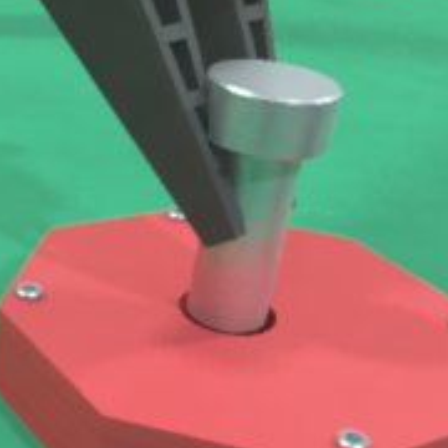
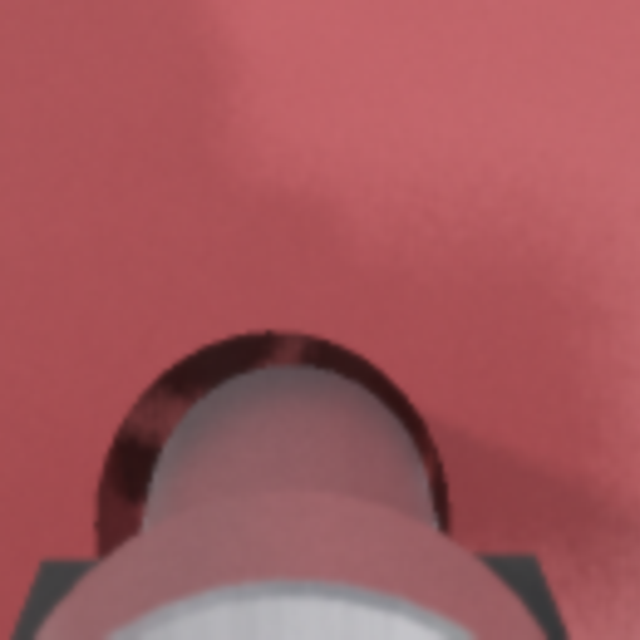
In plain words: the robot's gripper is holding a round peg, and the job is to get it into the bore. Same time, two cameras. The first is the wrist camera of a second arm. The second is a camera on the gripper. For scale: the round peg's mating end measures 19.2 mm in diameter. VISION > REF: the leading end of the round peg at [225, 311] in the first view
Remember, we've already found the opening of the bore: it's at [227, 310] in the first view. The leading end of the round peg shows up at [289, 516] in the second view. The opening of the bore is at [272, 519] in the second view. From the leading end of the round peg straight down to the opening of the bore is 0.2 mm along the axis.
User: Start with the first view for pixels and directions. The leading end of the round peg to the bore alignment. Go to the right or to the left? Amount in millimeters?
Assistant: Right, 0.3 mm
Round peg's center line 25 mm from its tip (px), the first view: [245, 217]
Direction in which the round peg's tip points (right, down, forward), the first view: [-0.10, 0.86, 0.51]
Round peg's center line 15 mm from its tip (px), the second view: [289, 596]
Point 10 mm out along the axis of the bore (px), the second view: [271, 570]
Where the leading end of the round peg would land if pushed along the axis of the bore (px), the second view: [289, 516]
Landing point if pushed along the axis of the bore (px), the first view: [225, 312]
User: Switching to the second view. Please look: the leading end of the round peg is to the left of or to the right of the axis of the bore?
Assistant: Right
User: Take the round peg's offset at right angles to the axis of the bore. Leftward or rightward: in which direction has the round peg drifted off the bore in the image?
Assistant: Rightward
